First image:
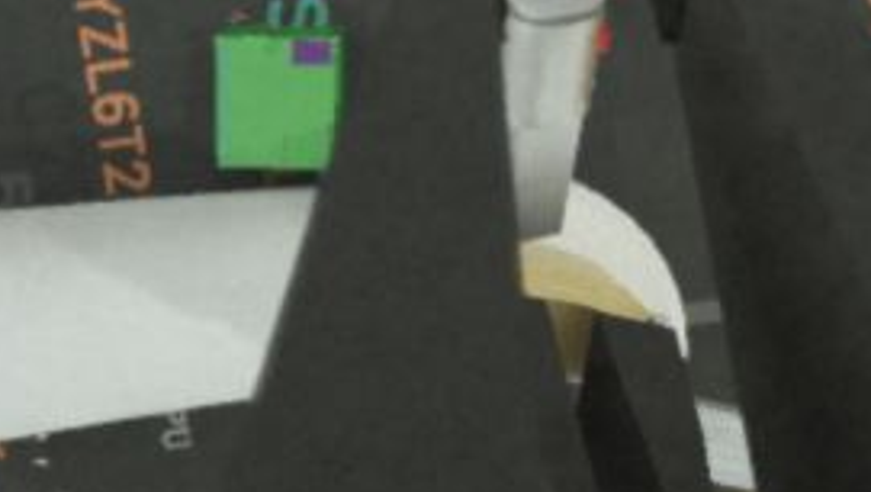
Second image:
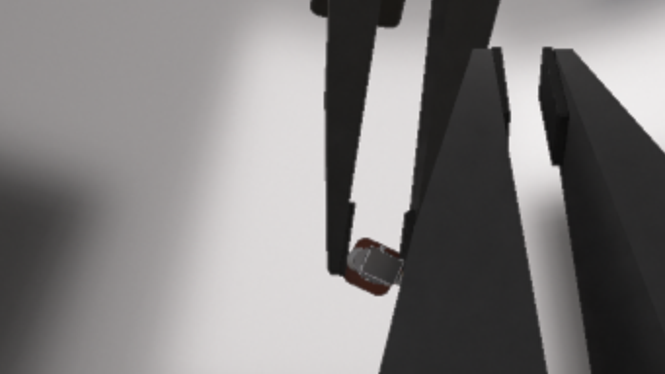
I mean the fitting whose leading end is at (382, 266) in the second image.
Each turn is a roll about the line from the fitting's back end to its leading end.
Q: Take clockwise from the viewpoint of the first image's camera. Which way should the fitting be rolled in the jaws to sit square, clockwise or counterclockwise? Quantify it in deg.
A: clockwise, 17 degrees
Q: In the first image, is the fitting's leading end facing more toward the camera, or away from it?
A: away
